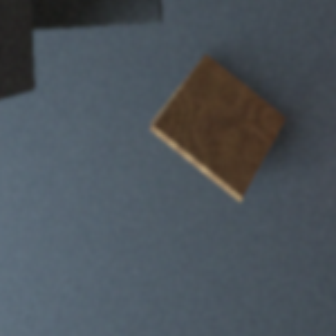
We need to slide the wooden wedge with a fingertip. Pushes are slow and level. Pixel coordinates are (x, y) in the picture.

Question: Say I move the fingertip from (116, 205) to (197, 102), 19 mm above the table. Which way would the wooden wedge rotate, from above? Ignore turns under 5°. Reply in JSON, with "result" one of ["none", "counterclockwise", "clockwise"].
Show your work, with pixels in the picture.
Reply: In the picture, it goes mostly up.
The center of mass is at (212, 132).
The push's line passes left of the center of mass.
Pushing up, left of the center of mass, turns it clockwise.
Answer: {"result": "clockwise"}
